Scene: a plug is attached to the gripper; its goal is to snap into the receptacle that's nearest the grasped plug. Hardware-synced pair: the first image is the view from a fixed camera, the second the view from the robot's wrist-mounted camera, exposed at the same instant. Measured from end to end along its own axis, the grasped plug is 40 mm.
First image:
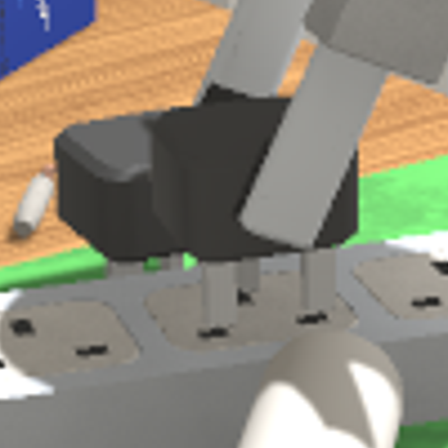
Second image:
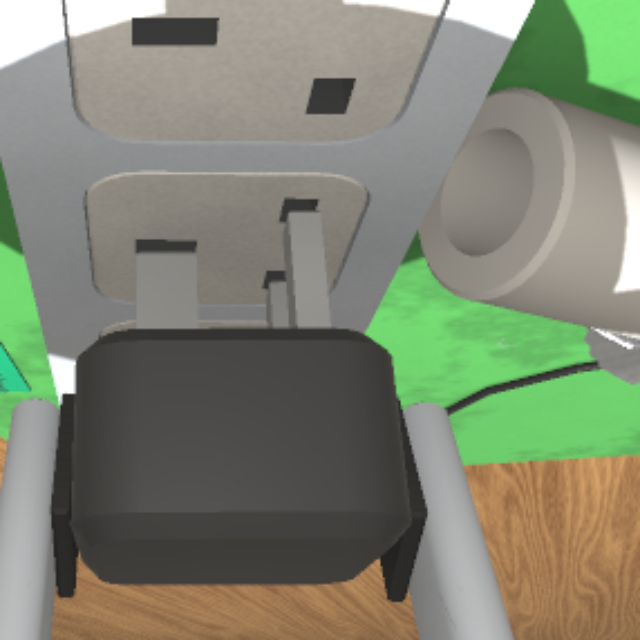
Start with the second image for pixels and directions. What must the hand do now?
Move the plug 1.5 mm away from the camera. Then slide it straight in.
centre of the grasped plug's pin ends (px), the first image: (256, 299)
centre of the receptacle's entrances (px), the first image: (249, 309)
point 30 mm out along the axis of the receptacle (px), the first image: (247, 180)
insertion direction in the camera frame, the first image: [0.00, 0.96, 0.28]
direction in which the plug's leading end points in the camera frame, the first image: [0.00, 0.96, 0.29]
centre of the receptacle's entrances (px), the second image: (219, 247)
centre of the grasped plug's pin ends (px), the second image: (221, 256)
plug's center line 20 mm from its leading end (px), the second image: (226, 398)
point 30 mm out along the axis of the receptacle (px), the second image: (225, 462)
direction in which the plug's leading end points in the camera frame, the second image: [0.00, -0.89, 0.46]
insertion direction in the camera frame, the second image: [0.01, -0.88, 0.47]
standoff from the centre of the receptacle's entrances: 2.1 mm
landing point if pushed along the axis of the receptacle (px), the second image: (220, 242)
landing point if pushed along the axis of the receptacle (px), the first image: (256, 308)
